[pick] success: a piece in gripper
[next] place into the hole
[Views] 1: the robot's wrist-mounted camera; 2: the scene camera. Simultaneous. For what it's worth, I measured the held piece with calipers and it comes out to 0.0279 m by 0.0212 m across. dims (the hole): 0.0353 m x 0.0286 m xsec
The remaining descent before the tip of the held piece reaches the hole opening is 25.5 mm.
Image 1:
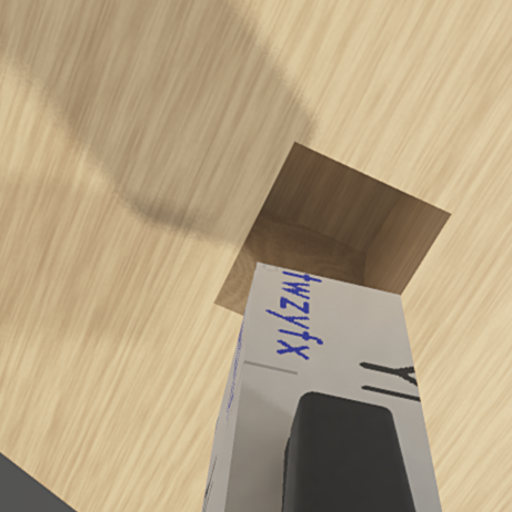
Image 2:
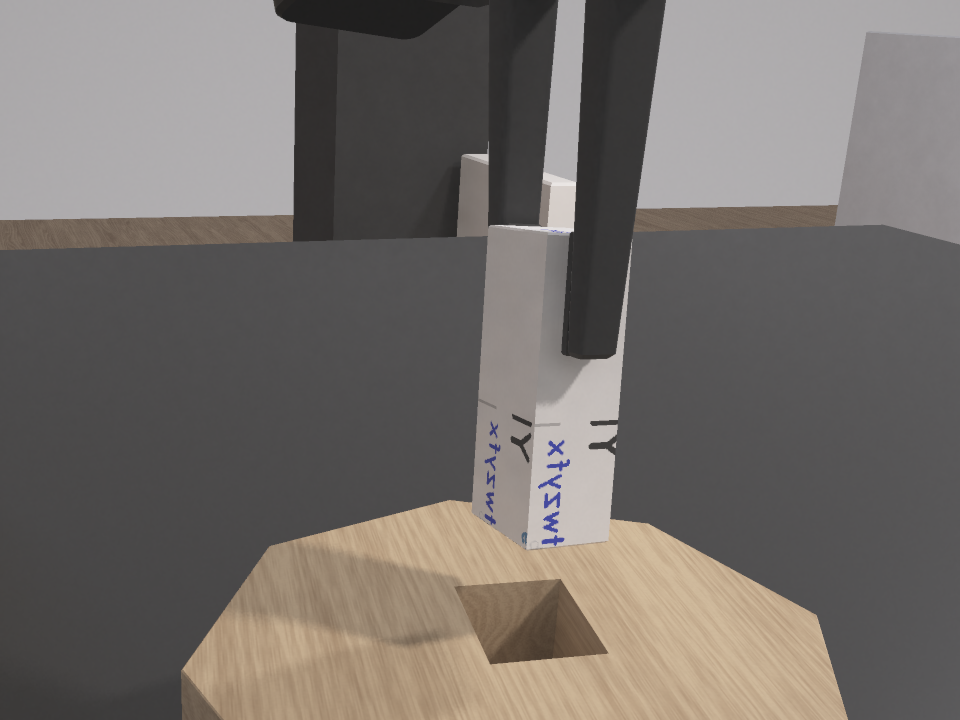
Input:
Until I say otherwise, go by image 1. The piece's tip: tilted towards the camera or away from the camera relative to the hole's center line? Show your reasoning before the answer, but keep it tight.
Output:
If it were straight, the piece would be seen about 37° from end-on
It's seen about 30° from end-on
Its tail end leans 37 - 30 = 7° towards the camera, so its tip points away from the camera
Final answer: away
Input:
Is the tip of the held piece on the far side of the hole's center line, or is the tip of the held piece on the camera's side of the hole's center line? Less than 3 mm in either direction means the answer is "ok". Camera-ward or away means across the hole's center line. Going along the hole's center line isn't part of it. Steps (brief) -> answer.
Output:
Image 1: tip at (305, 359), hole at (328, 260)
Image 2: tip at (537, 528), hole at (527, 618)
Let g be the gap along the axis, d the offset away from image 1's camera, and s the offset to the right in image 1
s ≈ -1.2 mm
In image 1 it looks 15.1 mm out along the axis: 0.52 g + 0.86 d + 0.01 s = 15.1
In image 2 it looks 20.7 mm out along the axis: 0.86 g - 0.4 d + 0.31 s = 20.7
Solving: g = 25.5 mm, d = 2.2 mm
Final answer: ok
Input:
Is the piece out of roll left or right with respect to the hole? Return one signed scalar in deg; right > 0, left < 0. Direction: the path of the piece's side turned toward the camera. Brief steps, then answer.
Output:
Across its tip, its midline runs from (239, 344) to (370, 373)
Matched to the hole, that would run from (243, 333) to (366, 383)
So it's rolled about 11° left
Final answer: -11
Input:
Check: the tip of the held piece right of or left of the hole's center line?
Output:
left
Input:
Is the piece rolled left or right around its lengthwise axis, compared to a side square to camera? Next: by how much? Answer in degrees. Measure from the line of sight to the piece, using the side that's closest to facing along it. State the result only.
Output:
13° right
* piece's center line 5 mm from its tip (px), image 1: (305, 376)
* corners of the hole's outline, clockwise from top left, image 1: (294, 141), (451, 213), (357, 365), (213, 303)
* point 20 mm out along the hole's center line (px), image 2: (534, 544)
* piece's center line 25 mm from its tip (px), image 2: (544, 424)
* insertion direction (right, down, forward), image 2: [-0.06, 0.95, 0.30]
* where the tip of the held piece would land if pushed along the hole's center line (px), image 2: (529, 624)
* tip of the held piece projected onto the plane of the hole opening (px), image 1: (319, 270)
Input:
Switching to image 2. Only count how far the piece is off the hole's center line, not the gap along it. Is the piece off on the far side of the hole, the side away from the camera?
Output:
No
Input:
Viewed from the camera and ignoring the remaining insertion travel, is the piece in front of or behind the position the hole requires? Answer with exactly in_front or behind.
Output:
in_front
